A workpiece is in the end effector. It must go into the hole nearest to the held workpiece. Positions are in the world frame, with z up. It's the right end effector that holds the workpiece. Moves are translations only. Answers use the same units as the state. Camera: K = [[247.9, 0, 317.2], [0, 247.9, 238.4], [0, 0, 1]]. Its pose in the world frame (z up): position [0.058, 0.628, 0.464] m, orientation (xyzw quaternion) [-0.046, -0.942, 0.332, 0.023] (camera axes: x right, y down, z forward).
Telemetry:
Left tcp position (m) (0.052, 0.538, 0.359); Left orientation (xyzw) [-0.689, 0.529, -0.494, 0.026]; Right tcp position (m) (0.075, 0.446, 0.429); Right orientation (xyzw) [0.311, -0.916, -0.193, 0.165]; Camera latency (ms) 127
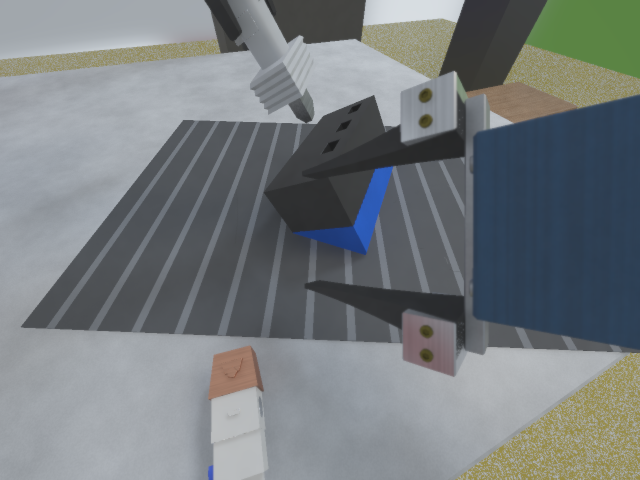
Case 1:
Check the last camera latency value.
127 ms
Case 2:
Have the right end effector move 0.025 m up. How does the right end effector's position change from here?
(0.000, 0.000, 0.025)
